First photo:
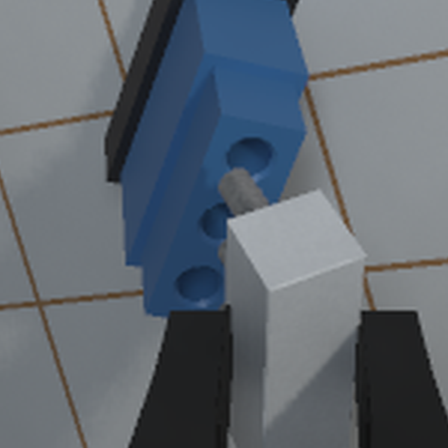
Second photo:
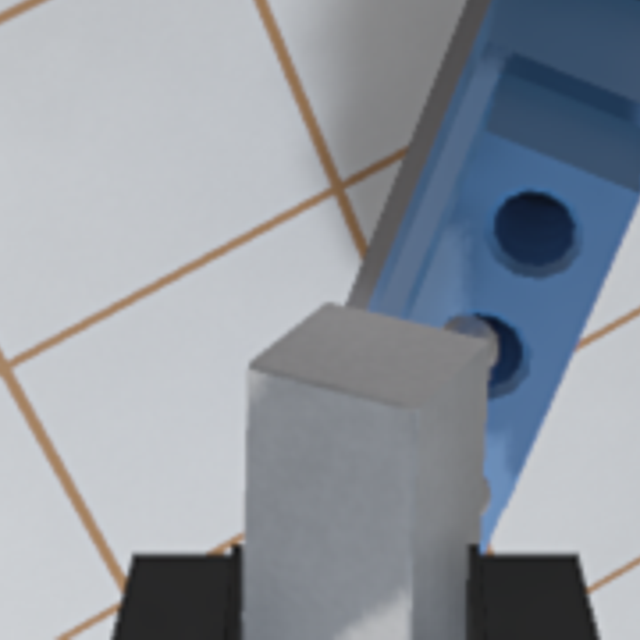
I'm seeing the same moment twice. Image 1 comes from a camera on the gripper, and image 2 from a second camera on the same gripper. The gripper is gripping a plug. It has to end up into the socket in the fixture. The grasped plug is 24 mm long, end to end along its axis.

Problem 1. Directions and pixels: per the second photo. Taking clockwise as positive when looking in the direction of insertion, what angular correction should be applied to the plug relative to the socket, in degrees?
19°
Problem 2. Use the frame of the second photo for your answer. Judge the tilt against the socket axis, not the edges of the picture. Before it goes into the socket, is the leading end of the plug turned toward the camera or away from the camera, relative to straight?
away
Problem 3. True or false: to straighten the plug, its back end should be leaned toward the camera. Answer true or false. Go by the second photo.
false
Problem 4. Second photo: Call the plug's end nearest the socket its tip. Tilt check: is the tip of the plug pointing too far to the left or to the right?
right
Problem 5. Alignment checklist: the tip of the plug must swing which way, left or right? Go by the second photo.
left
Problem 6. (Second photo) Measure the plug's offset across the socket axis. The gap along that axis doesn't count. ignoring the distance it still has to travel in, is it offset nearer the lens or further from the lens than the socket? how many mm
further from the lens, 5.2 mm
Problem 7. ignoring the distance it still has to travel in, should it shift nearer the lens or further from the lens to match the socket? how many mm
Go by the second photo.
nearer the lens, 5.2 mm
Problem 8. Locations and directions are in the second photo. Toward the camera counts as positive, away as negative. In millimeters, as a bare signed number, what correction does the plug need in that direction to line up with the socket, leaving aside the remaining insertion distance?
5.2
